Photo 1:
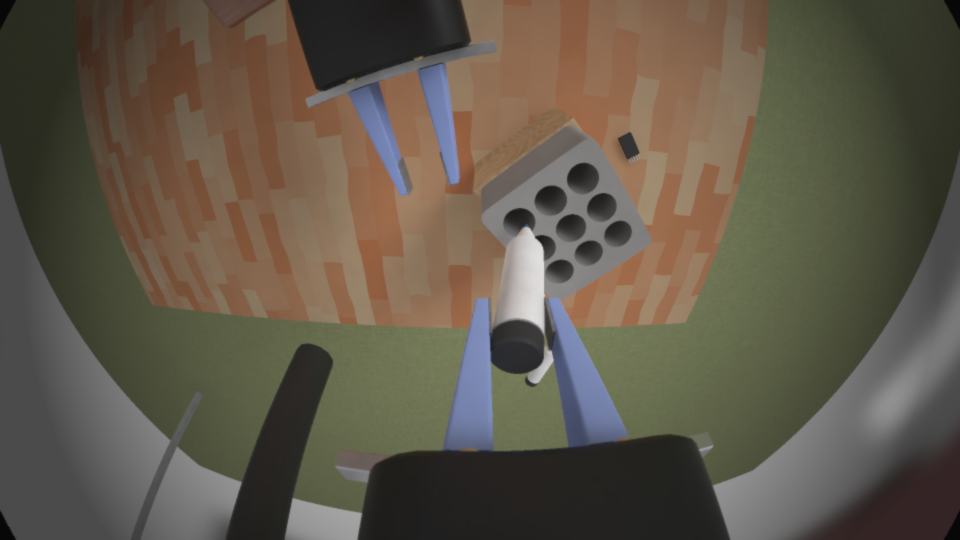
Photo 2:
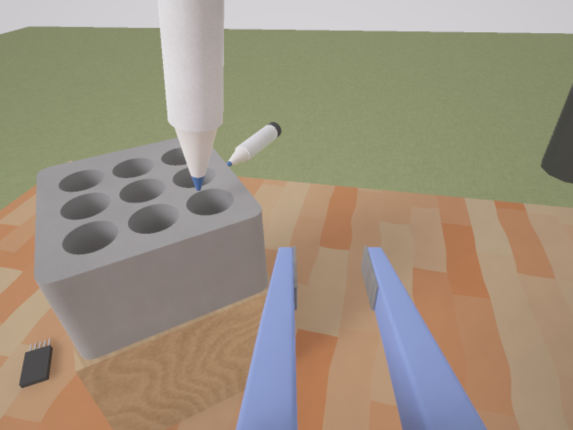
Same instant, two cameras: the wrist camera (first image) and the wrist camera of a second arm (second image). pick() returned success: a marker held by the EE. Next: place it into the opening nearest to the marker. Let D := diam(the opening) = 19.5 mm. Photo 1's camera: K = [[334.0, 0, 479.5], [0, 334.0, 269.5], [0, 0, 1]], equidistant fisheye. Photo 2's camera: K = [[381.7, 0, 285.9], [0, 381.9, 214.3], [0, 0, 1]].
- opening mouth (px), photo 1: (519, 222)
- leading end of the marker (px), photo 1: (526, 225)
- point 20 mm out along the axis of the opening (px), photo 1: (523, 239)
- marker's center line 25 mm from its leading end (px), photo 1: (525, 246)
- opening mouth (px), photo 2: (210, 201)
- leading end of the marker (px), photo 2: (198, 189)
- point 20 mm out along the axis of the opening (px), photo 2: (202, 158)
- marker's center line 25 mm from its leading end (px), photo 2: (196, 133)
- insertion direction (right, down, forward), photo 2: [0.03, 0.80, 0.60]
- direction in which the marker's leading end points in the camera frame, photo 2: [-0.11, 0.77, 0.62]
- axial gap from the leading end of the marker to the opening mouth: 6.4 mm
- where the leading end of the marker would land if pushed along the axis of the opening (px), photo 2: (201, 202)
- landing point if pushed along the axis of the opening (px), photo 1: (525, 220)
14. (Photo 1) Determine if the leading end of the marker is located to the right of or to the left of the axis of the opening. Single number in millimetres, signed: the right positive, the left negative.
3.7
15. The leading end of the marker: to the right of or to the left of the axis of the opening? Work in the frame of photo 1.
right
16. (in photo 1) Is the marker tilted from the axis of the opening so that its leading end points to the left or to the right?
right
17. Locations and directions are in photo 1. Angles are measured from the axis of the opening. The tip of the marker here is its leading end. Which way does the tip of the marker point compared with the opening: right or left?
Right
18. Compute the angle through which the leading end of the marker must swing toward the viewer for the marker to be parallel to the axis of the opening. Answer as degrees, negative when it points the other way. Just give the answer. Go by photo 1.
3
